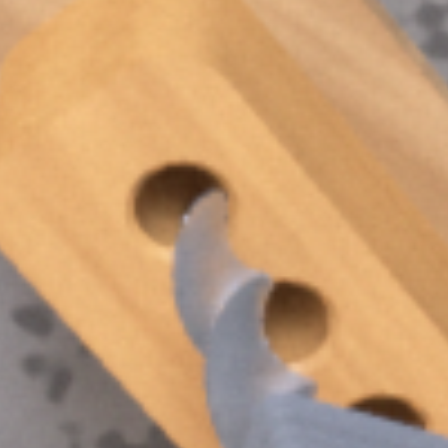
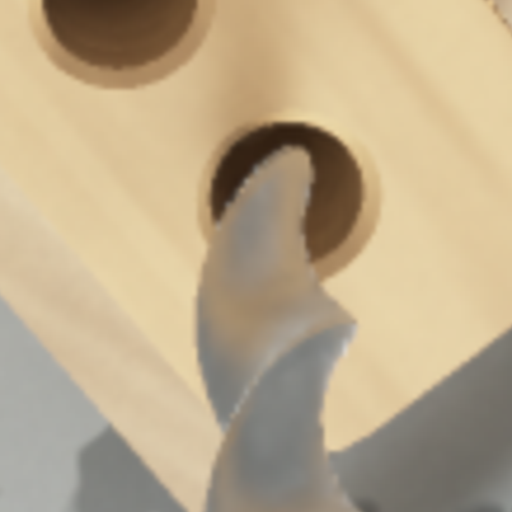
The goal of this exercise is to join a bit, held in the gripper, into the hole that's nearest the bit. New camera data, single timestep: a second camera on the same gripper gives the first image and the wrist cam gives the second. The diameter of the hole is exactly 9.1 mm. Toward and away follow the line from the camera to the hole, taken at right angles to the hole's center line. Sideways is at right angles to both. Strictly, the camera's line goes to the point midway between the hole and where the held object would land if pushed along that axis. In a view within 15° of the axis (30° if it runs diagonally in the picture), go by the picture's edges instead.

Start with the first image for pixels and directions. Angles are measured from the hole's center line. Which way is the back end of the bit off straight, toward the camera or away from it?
Toward the camera, by 7°.
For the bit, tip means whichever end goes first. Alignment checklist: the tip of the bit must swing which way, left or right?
right
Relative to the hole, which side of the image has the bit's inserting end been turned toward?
Left
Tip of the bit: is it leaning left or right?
Left.
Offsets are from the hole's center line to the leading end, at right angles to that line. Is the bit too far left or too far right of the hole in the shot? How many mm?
Right, 1.7 mm
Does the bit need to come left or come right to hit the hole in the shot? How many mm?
Left, 1.7 mm
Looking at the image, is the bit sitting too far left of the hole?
No
